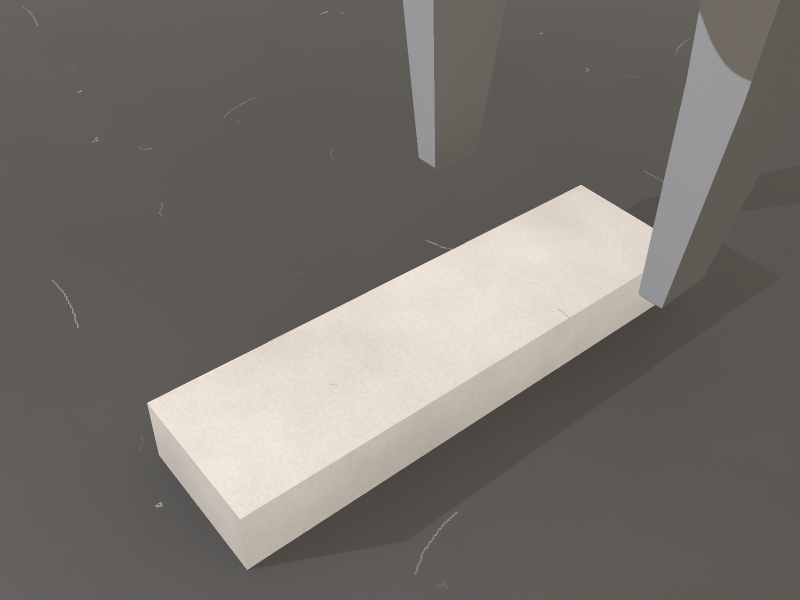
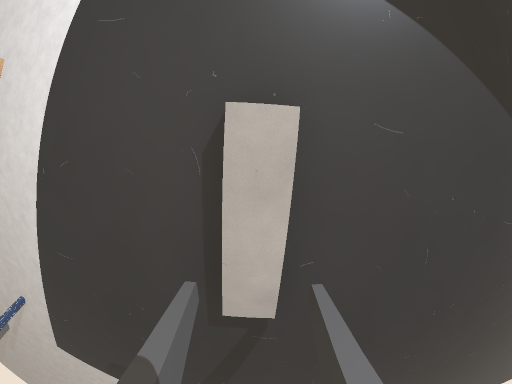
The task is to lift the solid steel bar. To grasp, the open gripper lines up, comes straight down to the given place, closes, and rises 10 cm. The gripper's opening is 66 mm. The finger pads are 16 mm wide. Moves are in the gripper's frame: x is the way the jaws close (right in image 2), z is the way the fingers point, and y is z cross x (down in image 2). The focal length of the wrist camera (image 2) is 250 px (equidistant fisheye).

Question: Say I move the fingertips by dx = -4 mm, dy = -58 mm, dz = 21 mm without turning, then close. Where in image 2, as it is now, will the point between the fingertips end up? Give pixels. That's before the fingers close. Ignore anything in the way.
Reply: [248, 187]

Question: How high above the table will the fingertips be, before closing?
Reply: 9 mm

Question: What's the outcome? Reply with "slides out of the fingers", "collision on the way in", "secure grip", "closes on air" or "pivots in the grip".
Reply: secure grip
